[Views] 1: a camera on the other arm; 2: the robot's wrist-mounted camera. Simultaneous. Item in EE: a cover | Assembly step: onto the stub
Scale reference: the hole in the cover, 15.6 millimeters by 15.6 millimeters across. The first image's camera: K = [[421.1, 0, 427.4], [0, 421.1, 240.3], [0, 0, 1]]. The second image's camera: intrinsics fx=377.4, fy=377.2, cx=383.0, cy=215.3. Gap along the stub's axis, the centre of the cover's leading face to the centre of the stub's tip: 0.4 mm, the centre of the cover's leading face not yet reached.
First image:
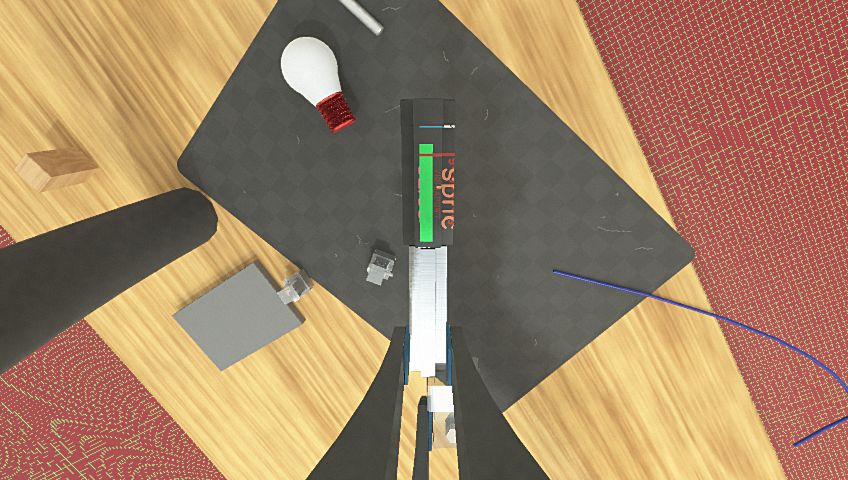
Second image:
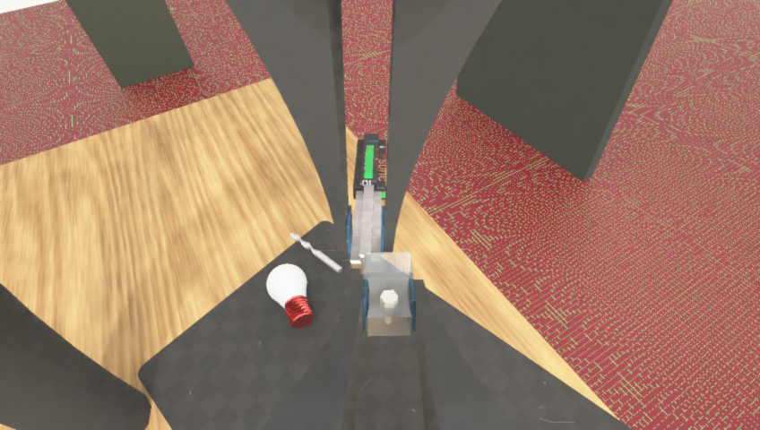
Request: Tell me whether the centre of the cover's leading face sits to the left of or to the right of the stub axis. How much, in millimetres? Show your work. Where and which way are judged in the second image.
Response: Leading end at (387, 267), stub at (365, 266)
Gap along the axis ≈ 0.4 mm
Pushed straight on, it lands at (387, 266)
Its miss has a component of 22.0 px to the right
Scale that way ≈ 2.07 px/mm
Offset = 22.0 / 2.07 = 10.6 mm
Answer: 10.6 mm right
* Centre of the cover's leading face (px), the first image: (453, 370)
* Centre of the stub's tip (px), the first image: (427, 368)
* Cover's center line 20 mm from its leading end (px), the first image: (453, 411)
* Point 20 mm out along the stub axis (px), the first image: (427, 410)
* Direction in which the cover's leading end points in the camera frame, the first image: [-0.03, -0.97, -0.24]
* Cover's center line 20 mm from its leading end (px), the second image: (388, 302)
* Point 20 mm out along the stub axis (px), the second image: (363, 301)
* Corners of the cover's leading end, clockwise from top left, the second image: (363, 252), (411, 251), (408, 280), (364, 281)
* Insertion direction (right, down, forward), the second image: [0.01, -0.68, 0.73]
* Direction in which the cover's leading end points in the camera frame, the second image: [-0.02, -0.68, 0.73]
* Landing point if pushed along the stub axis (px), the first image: (453, 369)
